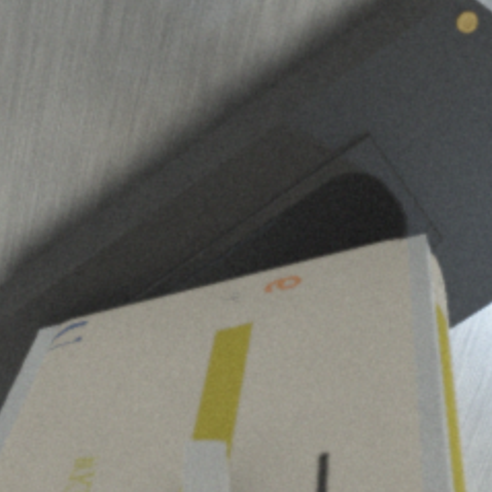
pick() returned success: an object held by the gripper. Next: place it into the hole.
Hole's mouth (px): (225, 311)
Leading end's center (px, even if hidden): (239, 321)
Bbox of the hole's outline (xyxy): [58, 179, 401, 431]
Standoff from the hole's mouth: 7.8 mm
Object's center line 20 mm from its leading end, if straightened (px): (243, 364)
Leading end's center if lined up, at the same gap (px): (226, 326)
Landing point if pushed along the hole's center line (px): (238, 306)
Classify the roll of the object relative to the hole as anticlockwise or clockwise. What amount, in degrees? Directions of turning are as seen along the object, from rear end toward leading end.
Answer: 18° clockwise
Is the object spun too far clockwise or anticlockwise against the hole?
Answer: clockwise
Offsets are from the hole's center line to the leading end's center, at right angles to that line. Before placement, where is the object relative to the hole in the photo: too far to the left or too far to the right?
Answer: It's too far to the right.
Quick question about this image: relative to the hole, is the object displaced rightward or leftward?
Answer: It's displaced rightward.
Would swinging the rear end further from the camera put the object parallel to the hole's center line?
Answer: No
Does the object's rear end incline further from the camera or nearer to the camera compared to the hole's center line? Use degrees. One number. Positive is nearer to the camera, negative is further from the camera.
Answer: -5
